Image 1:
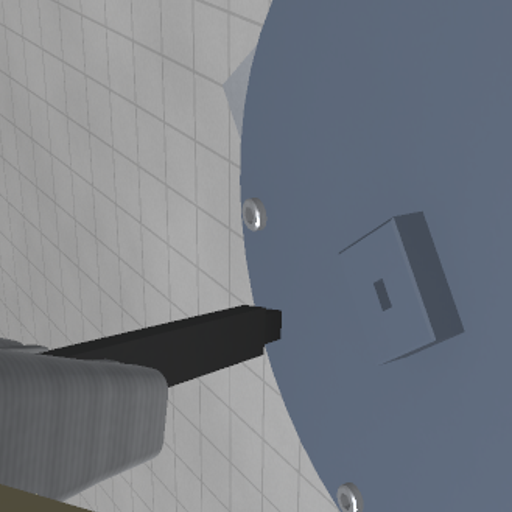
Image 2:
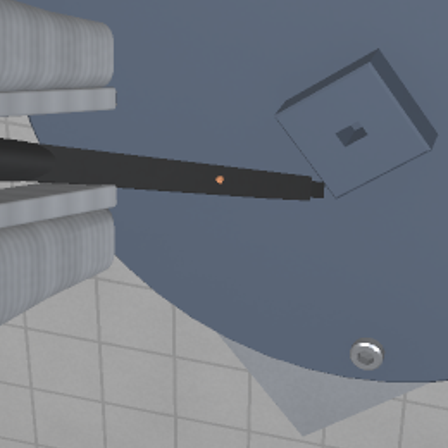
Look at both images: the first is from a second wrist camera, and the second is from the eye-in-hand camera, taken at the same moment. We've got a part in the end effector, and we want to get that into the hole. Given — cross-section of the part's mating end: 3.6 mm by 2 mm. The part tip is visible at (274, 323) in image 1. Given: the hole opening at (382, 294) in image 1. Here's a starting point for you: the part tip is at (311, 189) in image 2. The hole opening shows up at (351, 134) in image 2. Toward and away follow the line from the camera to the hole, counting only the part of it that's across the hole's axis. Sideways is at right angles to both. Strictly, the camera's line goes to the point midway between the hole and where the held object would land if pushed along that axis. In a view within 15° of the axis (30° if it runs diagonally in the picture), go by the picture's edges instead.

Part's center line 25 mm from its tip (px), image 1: (156, 357)
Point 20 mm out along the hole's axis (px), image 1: (250, 328)
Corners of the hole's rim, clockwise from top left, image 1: (373, 283), (382, 278), (392, 306), (382, 311)
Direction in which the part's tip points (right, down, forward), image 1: [0.26, -0.12, 0.96]
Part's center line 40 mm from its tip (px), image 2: (77, 167)
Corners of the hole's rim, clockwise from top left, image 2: (335, 133), (358, 120), (368, 134), (344, 147)
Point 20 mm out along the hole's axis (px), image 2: (307, 208)
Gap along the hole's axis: 17 mm
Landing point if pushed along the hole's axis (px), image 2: (349, 127)
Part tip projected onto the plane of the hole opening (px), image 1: (386, 295)
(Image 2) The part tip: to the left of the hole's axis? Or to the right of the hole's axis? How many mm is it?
Left, 1 mm
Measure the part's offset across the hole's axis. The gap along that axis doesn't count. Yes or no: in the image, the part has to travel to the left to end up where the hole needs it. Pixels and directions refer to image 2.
No
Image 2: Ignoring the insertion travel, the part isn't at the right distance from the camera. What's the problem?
It's too close to the camera.
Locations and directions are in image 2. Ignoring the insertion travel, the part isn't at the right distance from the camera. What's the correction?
Move it farther from the camera.
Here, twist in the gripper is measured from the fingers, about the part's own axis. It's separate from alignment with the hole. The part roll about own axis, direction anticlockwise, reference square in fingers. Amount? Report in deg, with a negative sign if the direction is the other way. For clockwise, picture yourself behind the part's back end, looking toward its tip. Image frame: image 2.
0
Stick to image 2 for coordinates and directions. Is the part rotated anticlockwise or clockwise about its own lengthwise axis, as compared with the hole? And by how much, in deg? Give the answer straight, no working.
Clockwise, 28°
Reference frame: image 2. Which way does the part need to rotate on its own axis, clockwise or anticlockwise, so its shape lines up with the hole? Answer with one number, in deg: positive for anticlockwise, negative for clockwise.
+28
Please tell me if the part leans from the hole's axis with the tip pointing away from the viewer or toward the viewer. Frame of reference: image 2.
Away
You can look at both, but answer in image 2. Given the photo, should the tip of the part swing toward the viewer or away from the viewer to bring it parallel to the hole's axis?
Toward
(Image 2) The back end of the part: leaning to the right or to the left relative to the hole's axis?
Left
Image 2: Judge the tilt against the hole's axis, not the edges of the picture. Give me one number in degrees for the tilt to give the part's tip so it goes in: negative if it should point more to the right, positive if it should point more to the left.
+27°
